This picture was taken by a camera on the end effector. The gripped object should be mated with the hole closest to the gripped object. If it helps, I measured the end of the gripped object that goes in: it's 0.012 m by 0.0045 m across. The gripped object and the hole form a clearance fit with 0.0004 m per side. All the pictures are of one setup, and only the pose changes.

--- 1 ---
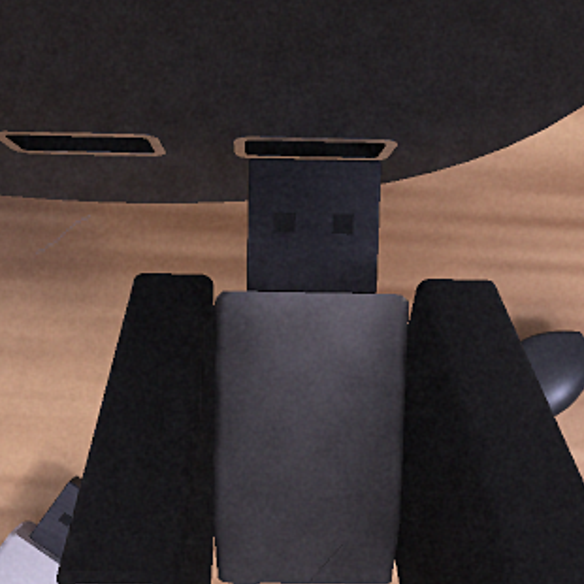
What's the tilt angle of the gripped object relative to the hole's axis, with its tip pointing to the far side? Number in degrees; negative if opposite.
0
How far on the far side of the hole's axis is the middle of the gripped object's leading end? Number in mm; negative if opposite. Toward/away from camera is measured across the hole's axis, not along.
0.0
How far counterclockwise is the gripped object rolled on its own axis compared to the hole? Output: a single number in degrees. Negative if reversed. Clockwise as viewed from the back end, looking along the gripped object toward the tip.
0
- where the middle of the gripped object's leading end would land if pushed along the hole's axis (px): (313, 149)
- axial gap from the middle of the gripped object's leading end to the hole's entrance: 1.4 mm

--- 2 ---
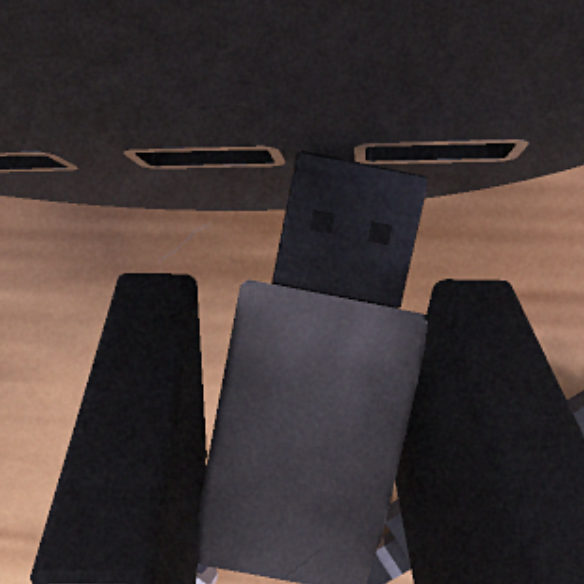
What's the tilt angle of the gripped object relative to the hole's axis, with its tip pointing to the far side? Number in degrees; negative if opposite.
0
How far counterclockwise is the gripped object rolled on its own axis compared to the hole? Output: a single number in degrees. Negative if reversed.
-10
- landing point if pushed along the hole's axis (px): (361, 154)
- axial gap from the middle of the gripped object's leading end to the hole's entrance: 1.2 mm

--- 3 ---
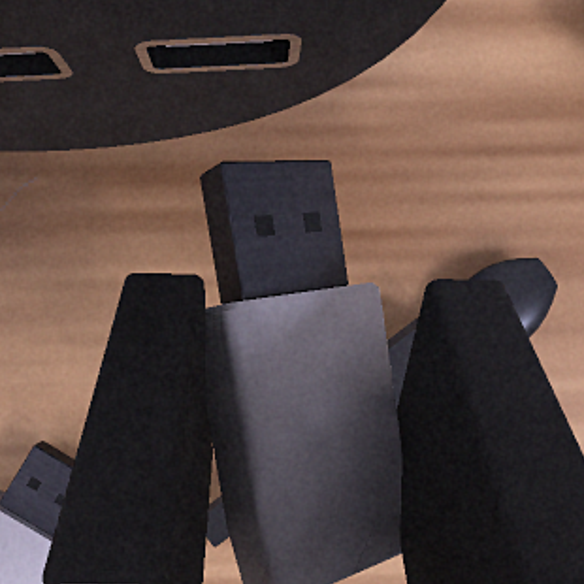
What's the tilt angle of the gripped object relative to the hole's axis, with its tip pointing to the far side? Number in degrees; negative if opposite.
-1
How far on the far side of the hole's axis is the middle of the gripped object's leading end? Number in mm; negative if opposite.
-0.1
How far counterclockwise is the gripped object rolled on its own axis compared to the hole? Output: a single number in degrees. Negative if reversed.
-31
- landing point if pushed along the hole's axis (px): (260, 51)
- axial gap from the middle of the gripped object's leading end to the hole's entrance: 10.2 mm

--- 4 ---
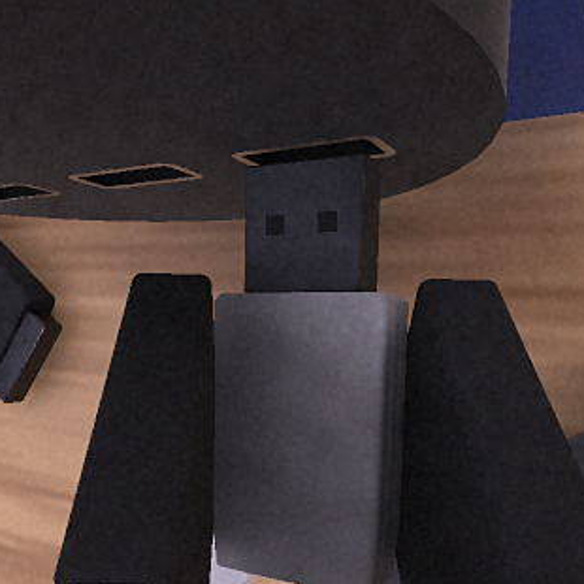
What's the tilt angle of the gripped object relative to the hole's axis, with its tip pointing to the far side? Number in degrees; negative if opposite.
0
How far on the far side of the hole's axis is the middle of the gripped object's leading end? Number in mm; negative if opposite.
-0.2
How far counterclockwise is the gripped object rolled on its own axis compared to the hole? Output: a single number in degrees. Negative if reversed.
0
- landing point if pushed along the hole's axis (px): (312, 153)
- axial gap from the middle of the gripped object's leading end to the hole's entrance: 1.0 mm

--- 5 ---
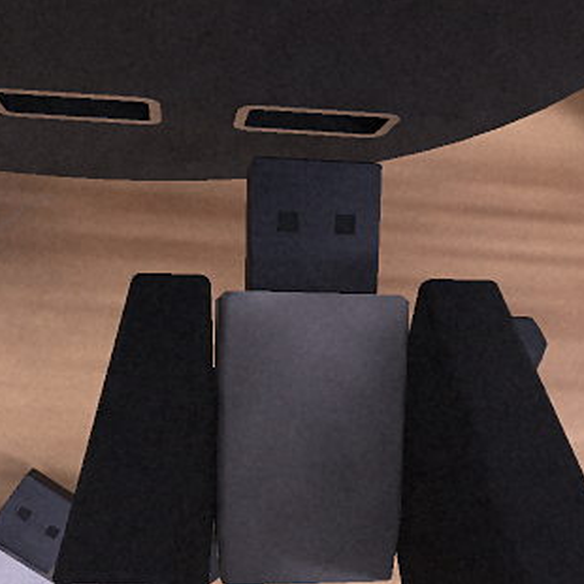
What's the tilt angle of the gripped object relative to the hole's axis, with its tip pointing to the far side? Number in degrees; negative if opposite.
0
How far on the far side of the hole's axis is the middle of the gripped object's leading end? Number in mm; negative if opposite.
0.3
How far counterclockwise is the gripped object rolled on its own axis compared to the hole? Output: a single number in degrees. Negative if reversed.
0
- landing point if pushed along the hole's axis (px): (314, 123)
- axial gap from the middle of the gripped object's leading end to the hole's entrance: 3.7 mm
